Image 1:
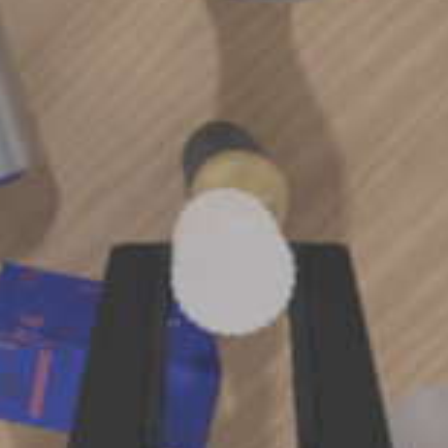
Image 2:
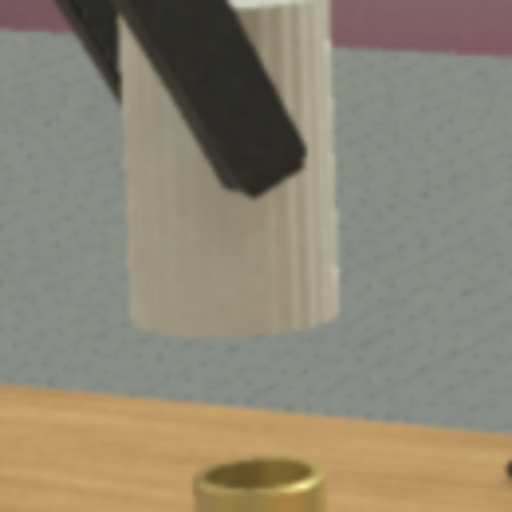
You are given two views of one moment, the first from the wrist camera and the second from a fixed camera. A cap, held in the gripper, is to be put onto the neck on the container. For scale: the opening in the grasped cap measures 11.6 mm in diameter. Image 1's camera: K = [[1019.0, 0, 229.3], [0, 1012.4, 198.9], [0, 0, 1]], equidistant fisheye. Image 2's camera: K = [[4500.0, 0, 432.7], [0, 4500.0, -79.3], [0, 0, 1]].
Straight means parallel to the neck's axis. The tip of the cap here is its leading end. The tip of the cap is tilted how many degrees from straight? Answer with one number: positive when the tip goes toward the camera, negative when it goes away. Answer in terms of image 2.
+2°
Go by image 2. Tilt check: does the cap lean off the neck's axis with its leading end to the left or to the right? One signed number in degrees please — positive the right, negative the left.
-1
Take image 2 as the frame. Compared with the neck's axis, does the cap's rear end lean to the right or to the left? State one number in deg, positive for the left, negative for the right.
-1
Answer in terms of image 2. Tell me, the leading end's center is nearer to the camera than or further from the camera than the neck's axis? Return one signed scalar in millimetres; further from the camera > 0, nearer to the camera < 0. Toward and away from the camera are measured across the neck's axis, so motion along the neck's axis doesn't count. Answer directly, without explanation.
5.0
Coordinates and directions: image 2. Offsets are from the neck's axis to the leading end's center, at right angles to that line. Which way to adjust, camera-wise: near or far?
Near.
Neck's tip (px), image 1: (250, 223)
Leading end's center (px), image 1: (225, 239)
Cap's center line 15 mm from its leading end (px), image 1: (229, 258)
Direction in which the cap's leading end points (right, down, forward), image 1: [-0.04, -0.15, 0.99]
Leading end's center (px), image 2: (235, 315)
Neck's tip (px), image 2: (259, 473)
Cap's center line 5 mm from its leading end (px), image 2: (232, 254)
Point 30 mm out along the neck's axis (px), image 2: (237, 104)
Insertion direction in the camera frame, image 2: [0.05, 0.99, 0.16]
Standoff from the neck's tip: 11.8 mm
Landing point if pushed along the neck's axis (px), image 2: (243, 458)
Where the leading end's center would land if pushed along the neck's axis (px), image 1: (220, 223)
